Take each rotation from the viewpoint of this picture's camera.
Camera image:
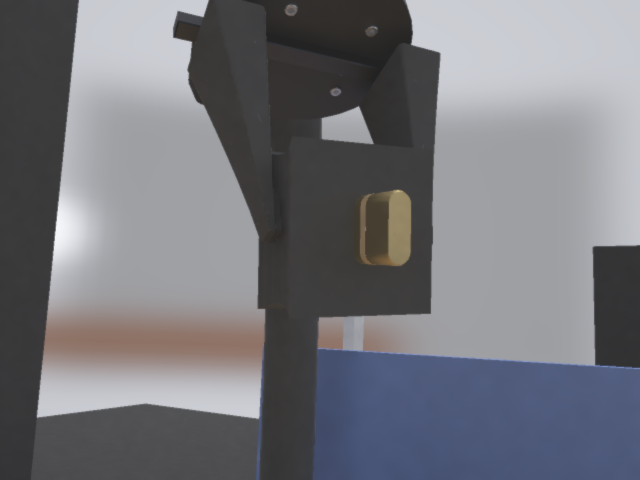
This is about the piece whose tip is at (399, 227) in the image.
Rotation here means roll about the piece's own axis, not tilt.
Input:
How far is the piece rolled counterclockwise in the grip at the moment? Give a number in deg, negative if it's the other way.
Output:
4.2

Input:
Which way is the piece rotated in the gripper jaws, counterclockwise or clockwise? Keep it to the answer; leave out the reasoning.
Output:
counterclockwise

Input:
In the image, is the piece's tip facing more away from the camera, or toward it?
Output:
toward
